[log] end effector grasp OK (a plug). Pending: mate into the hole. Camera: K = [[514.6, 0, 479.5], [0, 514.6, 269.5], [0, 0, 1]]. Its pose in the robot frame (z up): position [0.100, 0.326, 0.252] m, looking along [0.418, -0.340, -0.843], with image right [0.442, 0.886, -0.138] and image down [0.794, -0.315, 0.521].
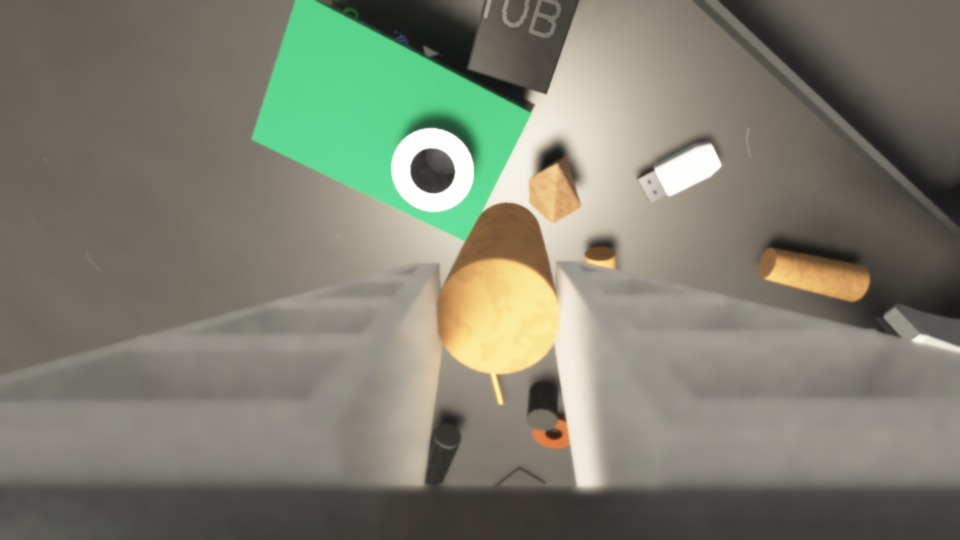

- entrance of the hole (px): (432, 171)
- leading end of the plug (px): (507, 235)
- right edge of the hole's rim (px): (455, 171)
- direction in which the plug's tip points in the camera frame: [0.08, -0.34, 0.94]
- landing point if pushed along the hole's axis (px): (505, 172)

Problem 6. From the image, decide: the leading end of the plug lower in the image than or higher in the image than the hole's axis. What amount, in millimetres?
lower, 0.2 mm

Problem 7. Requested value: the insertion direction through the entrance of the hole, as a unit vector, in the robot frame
[0.13, -0.17, -0.98]

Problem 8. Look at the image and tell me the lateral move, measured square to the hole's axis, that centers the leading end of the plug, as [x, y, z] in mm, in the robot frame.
[-12.4, -25.0, 2.6]

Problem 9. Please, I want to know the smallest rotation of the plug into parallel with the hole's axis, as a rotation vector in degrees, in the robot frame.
[-2, 2, -1]

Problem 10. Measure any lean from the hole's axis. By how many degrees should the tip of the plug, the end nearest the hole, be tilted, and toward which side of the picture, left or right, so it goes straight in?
2° to the left

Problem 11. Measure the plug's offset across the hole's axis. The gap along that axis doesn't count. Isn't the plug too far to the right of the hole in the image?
Yes

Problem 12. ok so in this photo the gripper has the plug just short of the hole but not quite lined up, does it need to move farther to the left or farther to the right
farther to the left

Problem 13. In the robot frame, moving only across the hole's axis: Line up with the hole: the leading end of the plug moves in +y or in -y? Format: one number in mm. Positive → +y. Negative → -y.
-25.0
